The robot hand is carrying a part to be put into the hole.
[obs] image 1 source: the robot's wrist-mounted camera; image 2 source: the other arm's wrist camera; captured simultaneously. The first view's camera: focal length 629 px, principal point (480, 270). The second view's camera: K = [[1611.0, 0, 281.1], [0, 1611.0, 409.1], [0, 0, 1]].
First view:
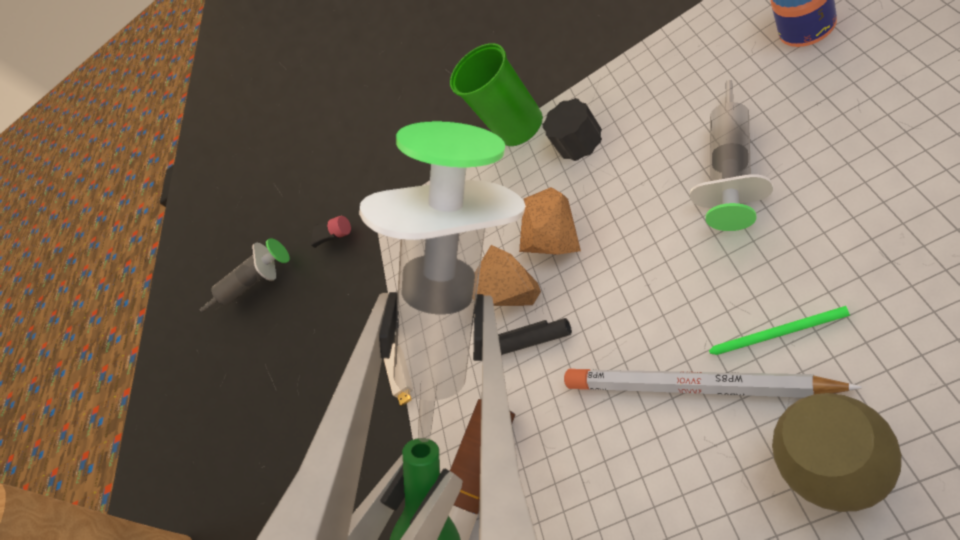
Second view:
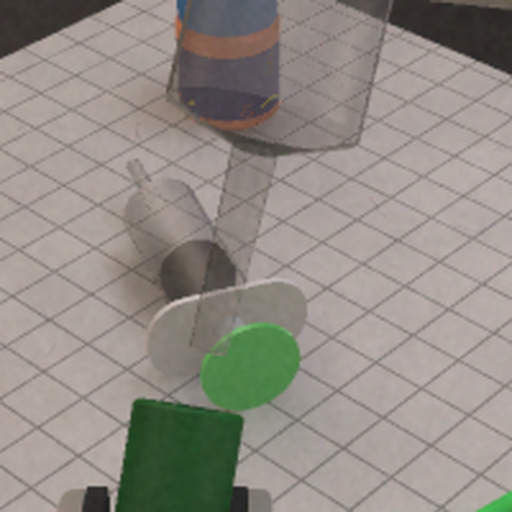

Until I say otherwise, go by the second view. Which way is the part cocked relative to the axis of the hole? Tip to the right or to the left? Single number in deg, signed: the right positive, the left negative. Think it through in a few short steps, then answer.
Tip at (207, 351)
30 mm back along its center line: (279, 46)
If it were straight, that would be at (259, 37)
The difference has a component of 21.7 px to the right
At about 10.54 px/mm, that's 21.7 / 10.54 = 2.1 mm
Its rear end leans asin(2.1 / 30) = 4° that way, so its tip points to the left
Final answer: -4
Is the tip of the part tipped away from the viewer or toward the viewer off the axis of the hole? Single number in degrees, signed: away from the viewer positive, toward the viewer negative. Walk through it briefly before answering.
If it were straight, the part would be seen about 90° from end-on
It's seen about 94° from end-on
Its rear end leans 94 - 90 = 4° away from the viewer, so its tip points toward the viewer
Final answer: -4
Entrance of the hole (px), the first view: (420, 450)
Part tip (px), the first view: (424, 437)
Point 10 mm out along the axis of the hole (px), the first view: (419, 425)
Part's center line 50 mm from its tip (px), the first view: (437, 288)
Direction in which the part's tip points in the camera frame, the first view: [-0.11, 0.85, 0.51]
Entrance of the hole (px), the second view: (189, 406)
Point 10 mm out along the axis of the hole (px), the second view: (206, 302)
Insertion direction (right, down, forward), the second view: [-0.16, 0.99, 0.02]
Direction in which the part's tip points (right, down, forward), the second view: [-0.23, 0.97, -0.04]
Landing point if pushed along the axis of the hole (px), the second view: (198, 407)
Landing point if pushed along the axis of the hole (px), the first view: (424, 450)
